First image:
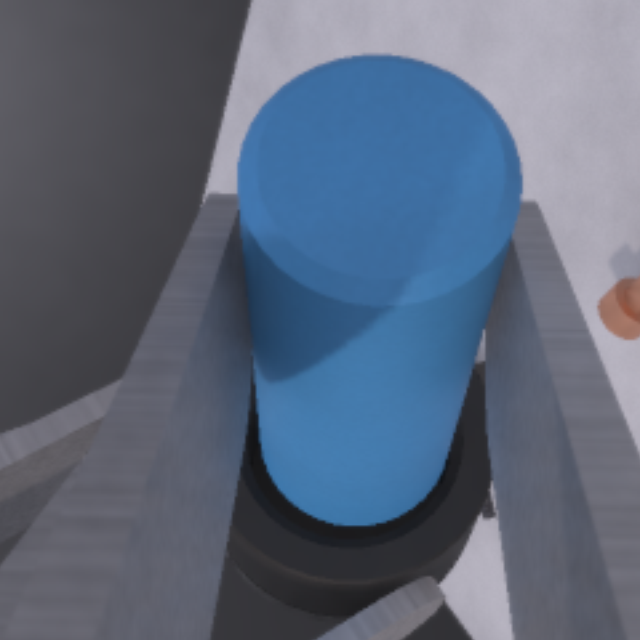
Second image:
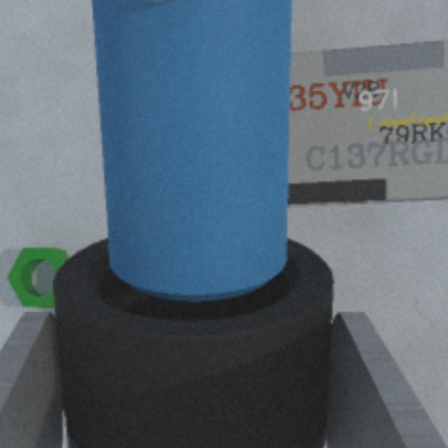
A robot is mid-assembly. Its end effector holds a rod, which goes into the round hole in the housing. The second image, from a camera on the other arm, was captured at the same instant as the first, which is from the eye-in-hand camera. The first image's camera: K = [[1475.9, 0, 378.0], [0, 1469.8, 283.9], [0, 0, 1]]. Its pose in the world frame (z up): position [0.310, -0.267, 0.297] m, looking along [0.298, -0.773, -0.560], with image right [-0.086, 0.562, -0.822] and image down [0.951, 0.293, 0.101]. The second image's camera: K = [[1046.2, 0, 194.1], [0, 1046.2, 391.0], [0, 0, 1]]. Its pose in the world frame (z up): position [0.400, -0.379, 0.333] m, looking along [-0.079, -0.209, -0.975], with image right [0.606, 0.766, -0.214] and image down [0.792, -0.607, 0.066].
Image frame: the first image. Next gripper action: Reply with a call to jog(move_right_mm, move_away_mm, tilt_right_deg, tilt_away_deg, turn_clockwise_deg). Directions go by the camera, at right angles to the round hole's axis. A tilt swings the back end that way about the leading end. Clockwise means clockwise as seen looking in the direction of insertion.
jog(-0.6, 0.4, 0, 0, 0)
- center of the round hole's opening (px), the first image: [349, 435]
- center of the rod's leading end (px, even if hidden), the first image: [354, 438]
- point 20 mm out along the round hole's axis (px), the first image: [355, 377]
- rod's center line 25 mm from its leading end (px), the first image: [362, 361]
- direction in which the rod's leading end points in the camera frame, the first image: [-0.04, 0.41, 0.91]
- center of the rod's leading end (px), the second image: [198, 269]
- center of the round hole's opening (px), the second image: [193, 273]
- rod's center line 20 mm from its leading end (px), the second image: [194, 108]
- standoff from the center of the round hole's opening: 0.5 mm
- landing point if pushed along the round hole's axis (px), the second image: [198, 272]
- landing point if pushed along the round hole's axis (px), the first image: [354, 439]
